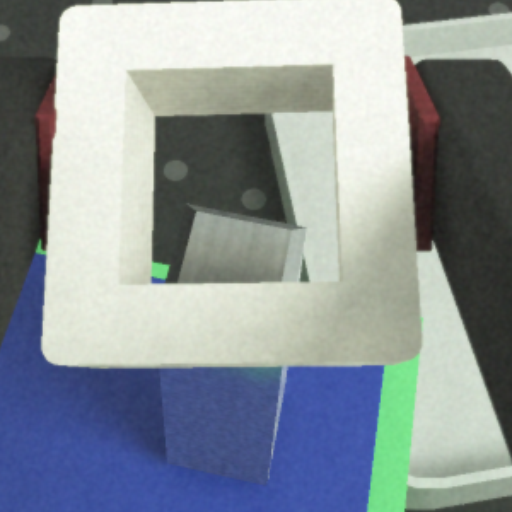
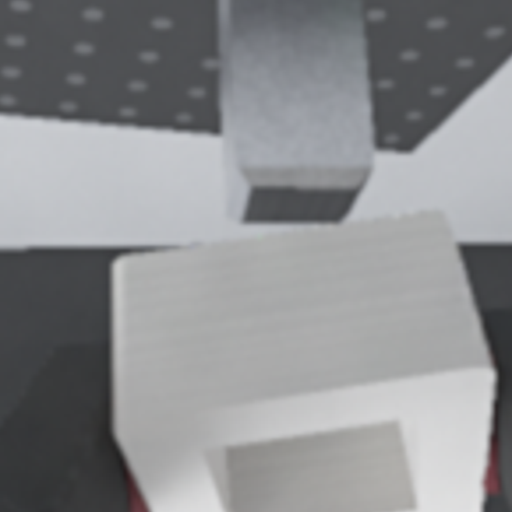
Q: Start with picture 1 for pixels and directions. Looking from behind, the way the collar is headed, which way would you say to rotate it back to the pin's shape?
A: Clockwise.
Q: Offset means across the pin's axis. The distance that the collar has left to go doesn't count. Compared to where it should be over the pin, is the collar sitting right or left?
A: right
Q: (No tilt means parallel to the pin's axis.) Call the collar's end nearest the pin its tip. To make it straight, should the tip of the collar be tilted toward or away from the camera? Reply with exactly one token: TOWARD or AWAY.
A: TOWARD
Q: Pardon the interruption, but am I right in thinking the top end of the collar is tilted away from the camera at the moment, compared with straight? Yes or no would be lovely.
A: No
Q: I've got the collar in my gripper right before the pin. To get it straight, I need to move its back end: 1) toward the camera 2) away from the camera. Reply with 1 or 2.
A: 2
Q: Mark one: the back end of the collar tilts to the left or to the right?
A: left
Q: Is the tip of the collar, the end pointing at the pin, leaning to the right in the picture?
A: Yes
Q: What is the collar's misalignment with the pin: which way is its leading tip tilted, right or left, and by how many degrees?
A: Right, 5 degrees
